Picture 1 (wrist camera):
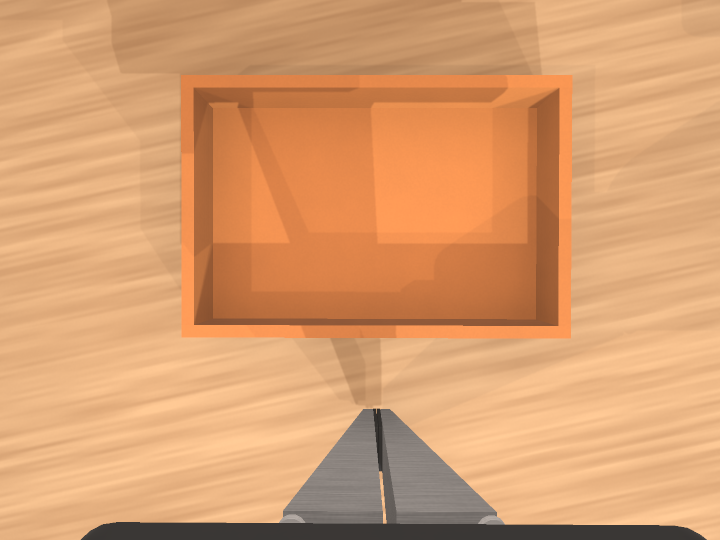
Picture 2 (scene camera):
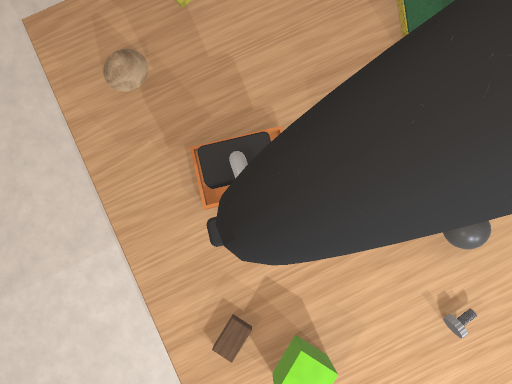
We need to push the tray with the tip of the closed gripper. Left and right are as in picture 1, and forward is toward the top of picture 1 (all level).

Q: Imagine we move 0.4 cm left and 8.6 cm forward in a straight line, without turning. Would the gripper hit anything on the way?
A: Yes
